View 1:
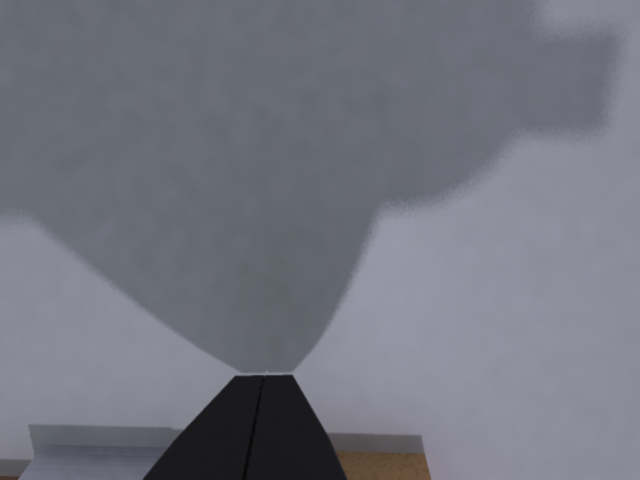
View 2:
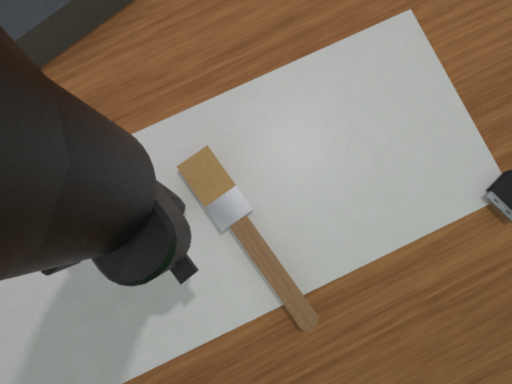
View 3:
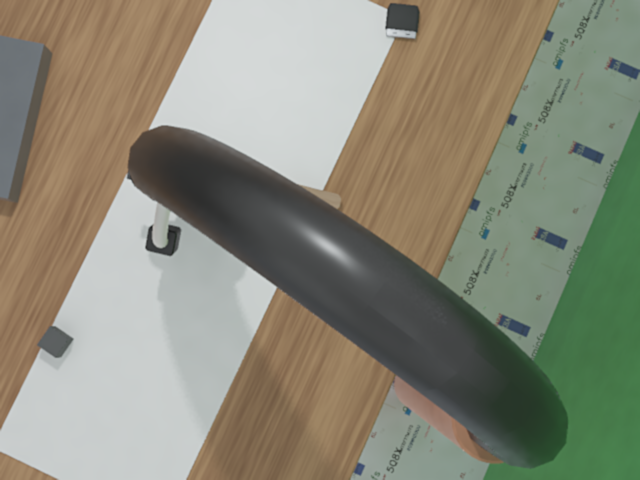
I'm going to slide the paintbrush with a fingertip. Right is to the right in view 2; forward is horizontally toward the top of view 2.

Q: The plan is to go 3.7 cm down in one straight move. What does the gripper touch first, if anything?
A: The table
